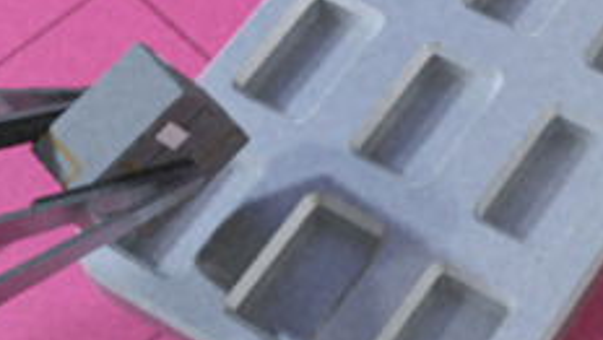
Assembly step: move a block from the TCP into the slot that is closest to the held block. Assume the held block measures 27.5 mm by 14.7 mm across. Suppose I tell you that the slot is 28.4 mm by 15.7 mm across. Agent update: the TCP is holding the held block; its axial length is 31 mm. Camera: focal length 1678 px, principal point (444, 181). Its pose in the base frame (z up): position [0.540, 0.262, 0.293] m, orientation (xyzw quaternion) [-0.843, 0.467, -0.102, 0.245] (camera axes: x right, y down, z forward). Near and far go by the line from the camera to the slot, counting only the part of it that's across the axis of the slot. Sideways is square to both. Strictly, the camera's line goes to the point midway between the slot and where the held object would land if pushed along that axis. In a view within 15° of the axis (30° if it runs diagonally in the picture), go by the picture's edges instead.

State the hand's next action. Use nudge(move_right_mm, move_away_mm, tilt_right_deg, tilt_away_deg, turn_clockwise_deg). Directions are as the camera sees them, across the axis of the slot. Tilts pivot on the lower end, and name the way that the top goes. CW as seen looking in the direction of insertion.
nudge(-1.2, -0.1, 16, 11, -17)
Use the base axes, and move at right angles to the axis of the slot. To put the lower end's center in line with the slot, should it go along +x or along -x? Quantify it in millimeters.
-x, 1.1 mm
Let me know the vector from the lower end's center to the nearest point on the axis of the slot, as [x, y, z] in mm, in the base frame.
[-1.1, 0.6, 0.0]
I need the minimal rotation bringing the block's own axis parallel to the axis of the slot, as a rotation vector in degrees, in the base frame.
[1, 19, 0]
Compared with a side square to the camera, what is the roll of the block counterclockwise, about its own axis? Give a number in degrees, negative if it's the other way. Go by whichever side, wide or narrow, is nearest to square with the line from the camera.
-14
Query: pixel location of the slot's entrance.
(185, 202)
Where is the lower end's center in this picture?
(178, 165)
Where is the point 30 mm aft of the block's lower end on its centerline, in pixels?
(110, 122)
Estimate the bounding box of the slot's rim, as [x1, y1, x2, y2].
[110, 132, 259, 274]
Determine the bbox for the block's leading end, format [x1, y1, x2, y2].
[109, 94, 249, 237]
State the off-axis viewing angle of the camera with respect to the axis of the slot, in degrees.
32°
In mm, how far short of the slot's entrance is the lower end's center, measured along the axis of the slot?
13.0 mm
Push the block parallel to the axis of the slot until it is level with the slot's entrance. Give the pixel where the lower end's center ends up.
(191, 199)
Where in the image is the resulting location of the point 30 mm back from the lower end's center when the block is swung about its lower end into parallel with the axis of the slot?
(145, 77)
